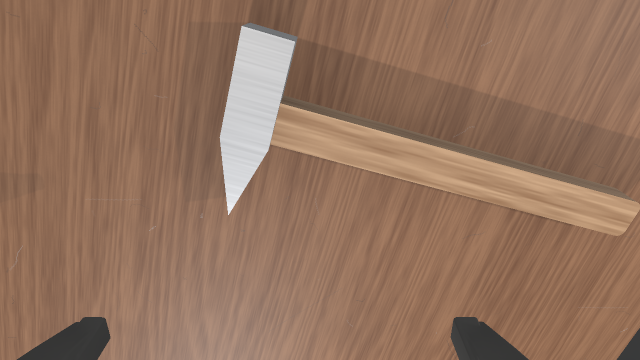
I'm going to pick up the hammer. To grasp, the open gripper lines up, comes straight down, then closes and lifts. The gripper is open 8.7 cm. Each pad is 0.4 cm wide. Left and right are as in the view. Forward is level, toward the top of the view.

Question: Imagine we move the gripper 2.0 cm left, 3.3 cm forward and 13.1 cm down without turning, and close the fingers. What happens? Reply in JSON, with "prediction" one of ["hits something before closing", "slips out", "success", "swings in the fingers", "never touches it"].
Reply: {"prediction": "success"}
